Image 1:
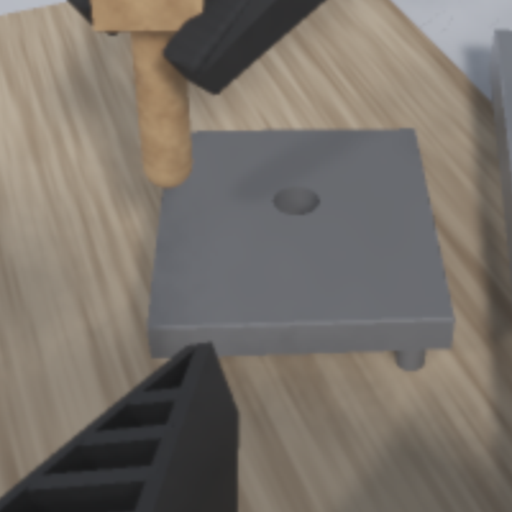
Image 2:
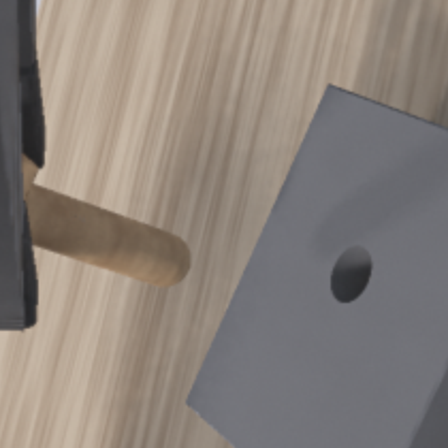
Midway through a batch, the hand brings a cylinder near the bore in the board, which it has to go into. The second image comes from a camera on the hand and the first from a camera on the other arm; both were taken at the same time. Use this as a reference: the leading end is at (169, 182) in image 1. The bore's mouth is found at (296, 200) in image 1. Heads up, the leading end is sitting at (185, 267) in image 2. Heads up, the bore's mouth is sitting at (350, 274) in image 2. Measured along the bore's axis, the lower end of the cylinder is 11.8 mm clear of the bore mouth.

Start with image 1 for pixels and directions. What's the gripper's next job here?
Move the cylinder 21.4 mm right and 8.8 mm away from the camera. Then guide it straight in.
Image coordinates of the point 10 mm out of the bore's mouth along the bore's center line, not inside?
(296, 154)
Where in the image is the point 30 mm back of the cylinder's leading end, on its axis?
(157, 16)
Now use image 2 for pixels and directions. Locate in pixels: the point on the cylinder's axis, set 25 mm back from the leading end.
(39, 216)
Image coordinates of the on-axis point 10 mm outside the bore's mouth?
(296, 253)
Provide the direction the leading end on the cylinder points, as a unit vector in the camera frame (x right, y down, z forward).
[0.80, 0.27, 0.53]
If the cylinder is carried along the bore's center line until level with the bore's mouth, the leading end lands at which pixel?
(247, 288)
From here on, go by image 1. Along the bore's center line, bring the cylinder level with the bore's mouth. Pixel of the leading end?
(175, 239)
